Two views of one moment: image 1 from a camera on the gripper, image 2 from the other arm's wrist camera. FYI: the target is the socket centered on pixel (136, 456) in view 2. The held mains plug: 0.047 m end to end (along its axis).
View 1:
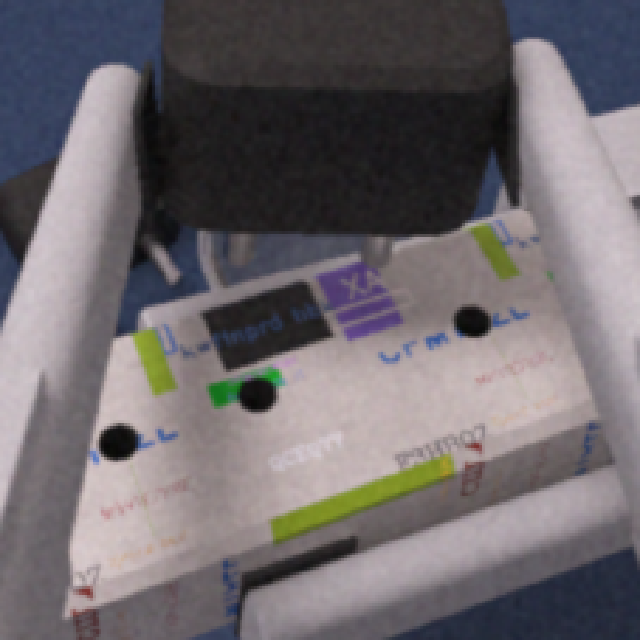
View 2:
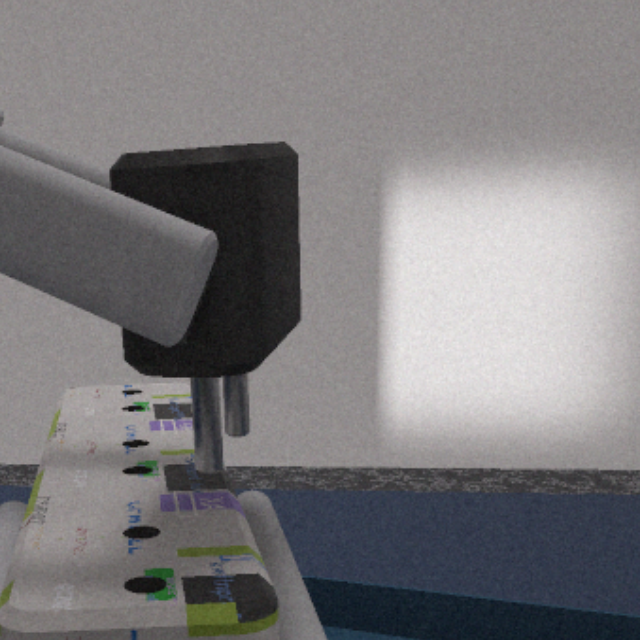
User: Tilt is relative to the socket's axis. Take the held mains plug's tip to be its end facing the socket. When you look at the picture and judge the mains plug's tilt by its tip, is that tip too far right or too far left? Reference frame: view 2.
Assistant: The tip is too far right.

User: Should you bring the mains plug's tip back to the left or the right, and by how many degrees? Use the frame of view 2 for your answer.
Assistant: The left, 1.8°

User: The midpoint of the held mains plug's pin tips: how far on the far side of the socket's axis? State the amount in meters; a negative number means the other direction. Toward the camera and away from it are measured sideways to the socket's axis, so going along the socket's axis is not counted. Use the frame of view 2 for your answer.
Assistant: -0.021

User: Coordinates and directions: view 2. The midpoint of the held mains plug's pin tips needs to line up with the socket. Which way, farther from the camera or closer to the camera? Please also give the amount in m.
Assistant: 0.021 m farther

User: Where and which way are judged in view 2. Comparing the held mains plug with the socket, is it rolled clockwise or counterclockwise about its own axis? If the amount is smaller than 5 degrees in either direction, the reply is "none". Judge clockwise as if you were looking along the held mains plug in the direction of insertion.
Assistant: Clockwise

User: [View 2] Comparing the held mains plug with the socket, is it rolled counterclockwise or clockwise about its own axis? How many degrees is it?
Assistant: 20.1 degrees clockwise

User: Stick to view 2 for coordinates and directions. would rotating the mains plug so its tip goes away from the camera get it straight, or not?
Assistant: no

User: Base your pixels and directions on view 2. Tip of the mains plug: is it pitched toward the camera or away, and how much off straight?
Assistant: Away, 2.4°

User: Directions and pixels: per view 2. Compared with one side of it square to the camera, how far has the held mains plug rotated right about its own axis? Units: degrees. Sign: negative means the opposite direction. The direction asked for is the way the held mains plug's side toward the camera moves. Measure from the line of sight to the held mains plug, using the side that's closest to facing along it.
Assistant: -14.6
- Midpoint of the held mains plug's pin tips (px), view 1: [306, 256]
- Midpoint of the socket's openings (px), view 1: [189, 418]
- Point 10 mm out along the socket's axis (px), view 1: [187, 374]
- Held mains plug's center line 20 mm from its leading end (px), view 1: [319, 163]
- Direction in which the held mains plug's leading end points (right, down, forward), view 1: [-0.09, 0.74, 0.67]
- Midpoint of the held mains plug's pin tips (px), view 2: [224, 451]
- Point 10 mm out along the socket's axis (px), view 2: [134, 404]
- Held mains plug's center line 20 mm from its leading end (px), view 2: [218, 329]
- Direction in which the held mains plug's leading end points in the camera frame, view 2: [0.07, 0.95, 0.30]
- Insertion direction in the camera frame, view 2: [0.04, 0.96, 0.26]
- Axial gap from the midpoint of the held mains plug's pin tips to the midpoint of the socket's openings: 0.006 m
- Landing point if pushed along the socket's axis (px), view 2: [225, 488]
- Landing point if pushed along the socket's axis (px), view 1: [305, 284]
